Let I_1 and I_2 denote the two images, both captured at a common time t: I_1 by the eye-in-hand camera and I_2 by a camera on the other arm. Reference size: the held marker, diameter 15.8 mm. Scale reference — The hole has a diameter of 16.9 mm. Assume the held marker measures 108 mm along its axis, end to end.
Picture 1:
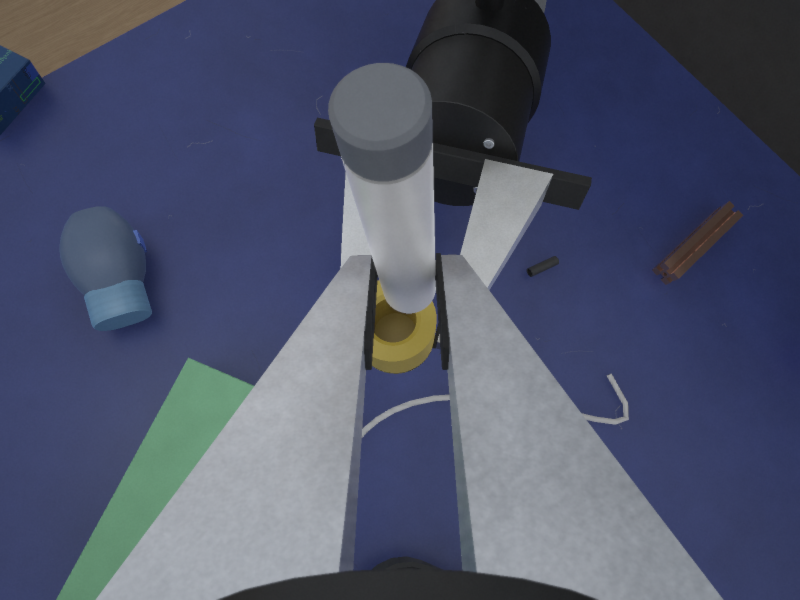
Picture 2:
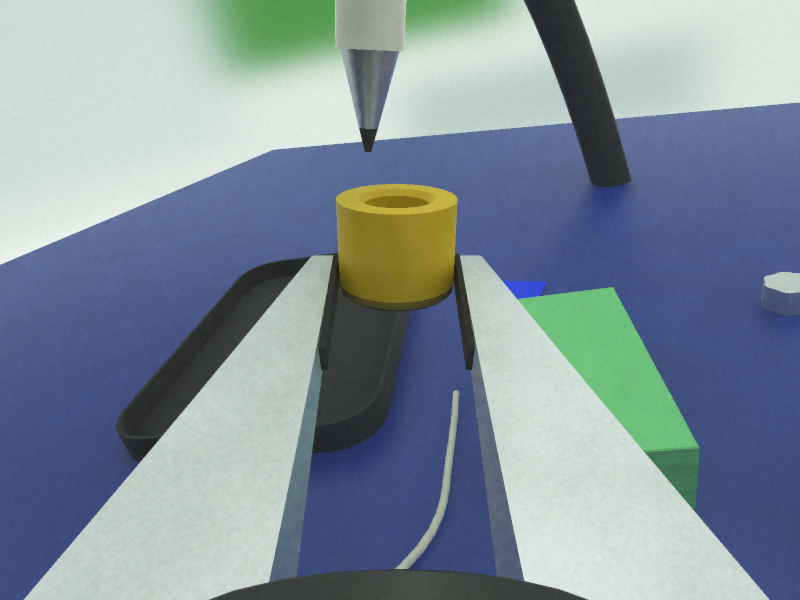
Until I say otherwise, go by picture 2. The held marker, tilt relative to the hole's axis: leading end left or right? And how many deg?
left, 2°
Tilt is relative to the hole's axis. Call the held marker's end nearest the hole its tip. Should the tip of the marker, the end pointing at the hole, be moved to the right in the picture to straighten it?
Yes
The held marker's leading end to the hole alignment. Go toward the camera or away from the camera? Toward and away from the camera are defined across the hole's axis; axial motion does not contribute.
away
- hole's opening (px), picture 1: [393, 318]
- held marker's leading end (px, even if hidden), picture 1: [413, 310]
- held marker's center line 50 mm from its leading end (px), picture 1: [403, 252]
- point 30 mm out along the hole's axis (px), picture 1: [388, 291]
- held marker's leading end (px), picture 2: [368, 151]
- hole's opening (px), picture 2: [396, 197]
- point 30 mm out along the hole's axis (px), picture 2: [397, 71]
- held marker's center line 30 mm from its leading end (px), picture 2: [370, 14]
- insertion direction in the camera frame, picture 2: [-0.01, 0.91, 0.42]
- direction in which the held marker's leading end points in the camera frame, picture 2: [-0.04, 0.91, 0.41]
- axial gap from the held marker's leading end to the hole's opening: 11.9 mm
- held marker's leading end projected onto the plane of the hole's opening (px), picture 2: [368, 199]
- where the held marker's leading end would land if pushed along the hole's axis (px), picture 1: [413, 319]
